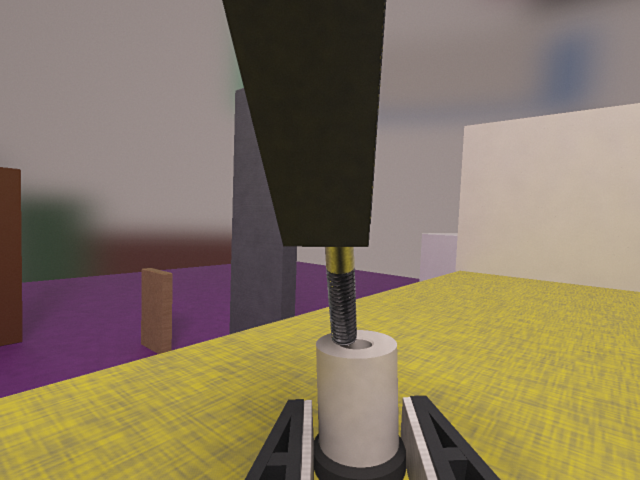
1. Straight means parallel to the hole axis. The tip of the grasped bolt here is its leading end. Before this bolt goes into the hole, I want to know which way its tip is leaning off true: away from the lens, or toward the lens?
Away from the lens
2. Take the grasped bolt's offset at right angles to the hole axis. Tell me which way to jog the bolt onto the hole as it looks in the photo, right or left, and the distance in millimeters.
Right, 3 millimeters
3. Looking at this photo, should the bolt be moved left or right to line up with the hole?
It should be moved right.
